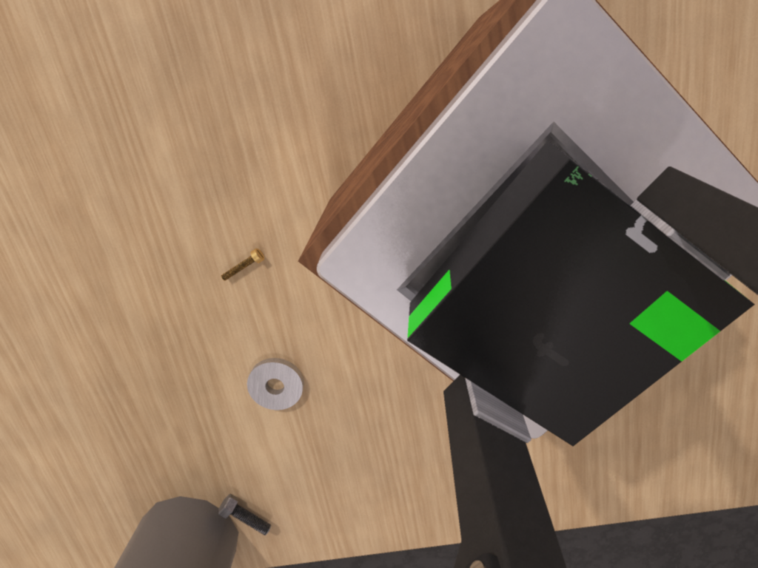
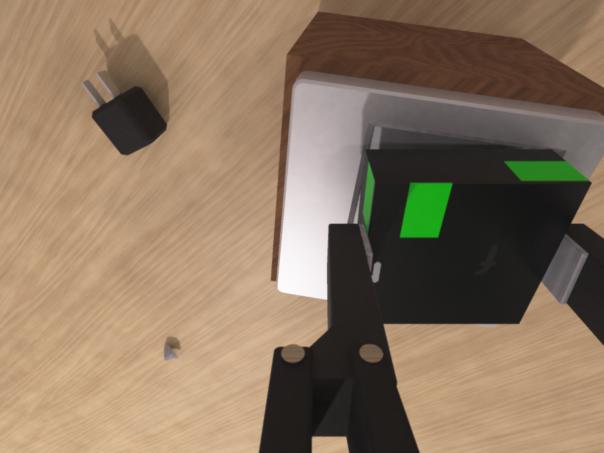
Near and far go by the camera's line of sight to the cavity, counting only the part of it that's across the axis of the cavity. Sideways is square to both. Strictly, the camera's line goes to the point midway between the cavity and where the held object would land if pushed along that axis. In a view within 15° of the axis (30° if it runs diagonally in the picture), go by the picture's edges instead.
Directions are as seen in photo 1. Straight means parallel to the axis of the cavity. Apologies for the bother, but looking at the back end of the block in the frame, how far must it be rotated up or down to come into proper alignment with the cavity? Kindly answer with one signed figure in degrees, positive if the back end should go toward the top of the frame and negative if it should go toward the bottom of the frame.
+6°
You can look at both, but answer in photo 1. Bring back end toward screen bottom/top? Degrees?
Toward screen top, 6°
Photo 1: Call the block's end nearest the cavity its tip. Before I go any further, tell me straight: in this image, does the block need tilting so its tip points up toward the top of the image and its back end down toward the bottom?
No
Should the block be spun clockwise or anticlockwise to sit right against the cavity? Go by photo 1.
clockwise
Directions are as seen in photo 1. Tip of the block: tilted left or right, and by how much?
Right by 5°
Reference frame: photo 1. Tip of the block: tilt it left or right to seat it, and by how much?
Left by 5°
